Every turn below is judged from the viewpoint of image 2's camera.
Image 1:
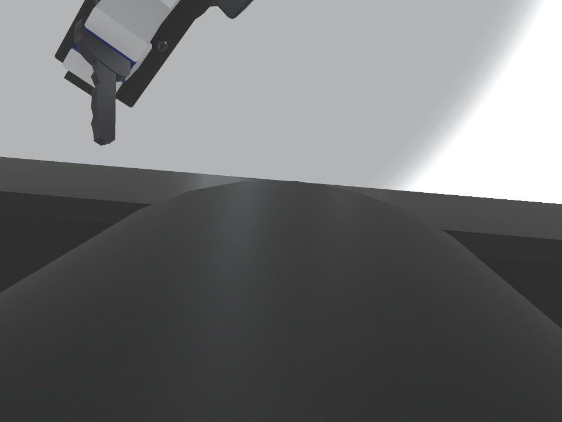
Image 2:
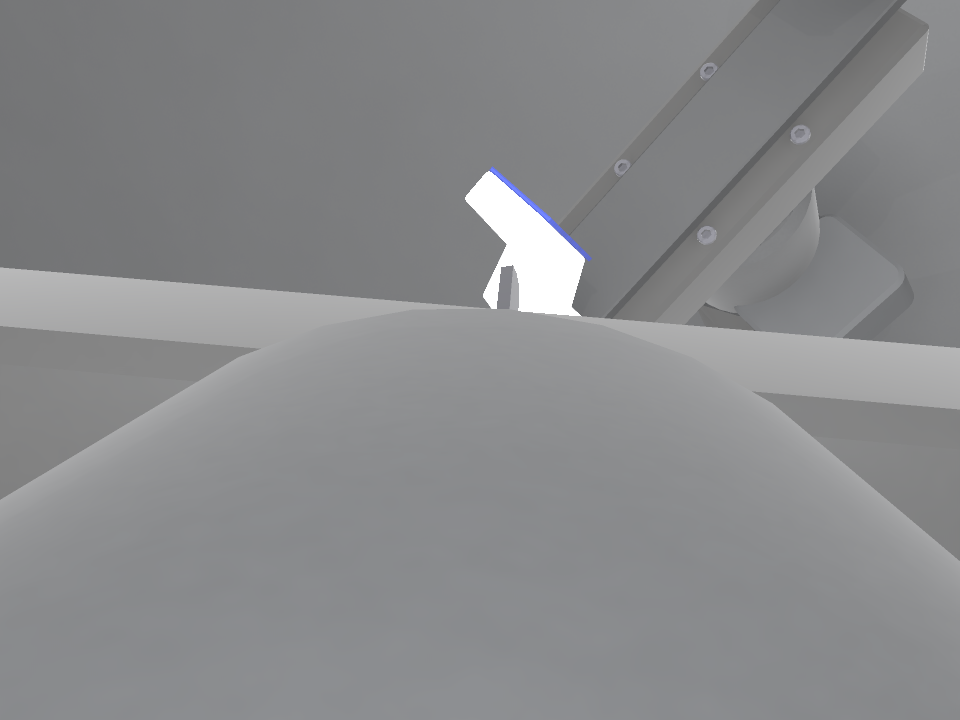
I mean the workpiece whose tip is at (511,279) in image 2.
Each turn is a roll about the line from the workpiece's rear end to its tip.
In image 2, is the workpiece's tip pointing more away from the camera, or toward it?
Away

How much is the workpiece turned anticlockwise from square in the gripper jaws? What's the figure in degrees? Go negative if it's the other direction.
16
